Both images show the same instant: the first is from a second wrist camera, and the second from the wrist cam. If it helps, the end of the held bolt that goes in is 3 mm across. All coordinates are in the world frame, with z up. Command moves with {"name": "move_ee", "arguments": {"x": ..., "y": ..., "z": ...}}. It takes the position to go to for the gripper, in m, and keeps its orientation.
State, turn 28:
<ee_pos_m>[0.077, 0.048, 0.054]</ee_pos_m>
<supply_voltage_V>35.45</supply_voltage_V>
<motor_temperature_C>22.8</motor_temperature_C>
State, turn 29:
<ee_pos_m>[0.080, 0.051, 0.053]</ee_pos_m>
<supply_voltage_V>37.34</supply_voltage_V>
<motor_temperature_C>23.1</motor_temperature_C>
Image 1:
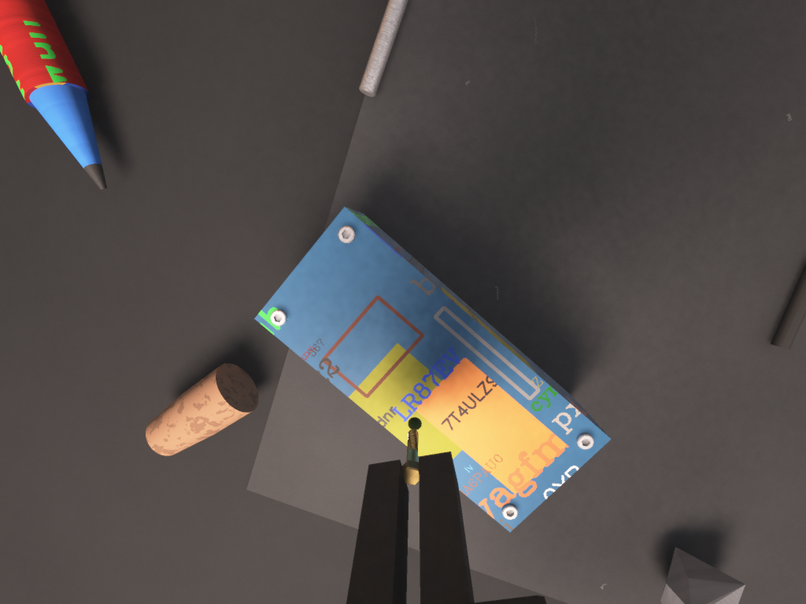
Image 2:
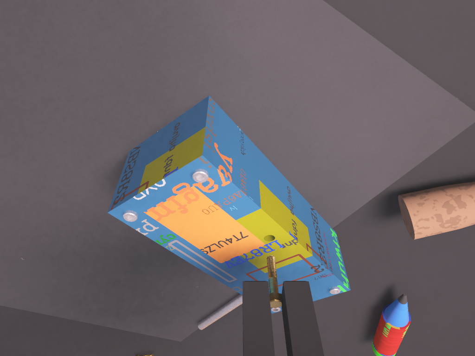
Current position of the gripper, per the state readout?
[0.080, 0.051, 0.053]
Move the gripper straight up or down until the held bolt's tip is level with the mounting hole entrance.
{"name": "move_ee", "arguments": {"x": 0.080, "y": 0.051, "z": 0.045}}
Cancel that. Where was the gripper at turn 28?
[0.077, 0.048, 0.054]
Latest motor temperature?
23.1 C
